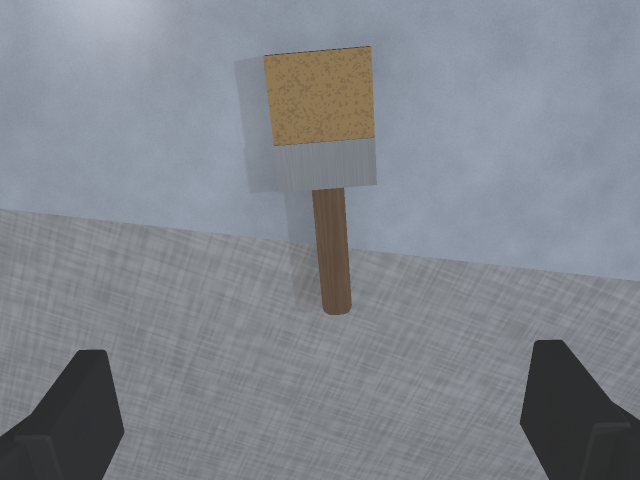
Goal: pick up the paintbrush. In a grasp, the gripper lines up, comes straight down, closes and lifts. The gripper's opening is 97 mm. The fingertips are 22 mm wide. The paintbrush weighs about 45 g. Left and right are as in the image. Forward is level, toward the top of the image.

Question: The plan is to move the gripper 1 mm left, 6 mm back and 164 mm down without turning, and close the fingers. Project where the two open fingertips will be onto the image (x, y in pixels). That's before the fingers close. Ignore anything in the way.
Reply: (226, 200) and (403, 196)

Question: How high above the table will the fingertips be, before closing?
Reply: 16 mm

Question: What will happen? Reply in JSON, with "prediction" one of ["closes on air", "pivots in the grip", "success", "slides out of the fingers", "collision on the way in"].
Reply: {"prediction": "closes on air"}

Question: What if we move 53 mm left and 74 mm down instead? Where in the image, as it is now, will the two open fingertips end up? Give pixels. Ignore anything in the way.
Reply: (46, 260) and (306, 254)

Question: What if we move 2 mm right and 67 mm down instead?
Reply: (189, 267) and (457, 262)
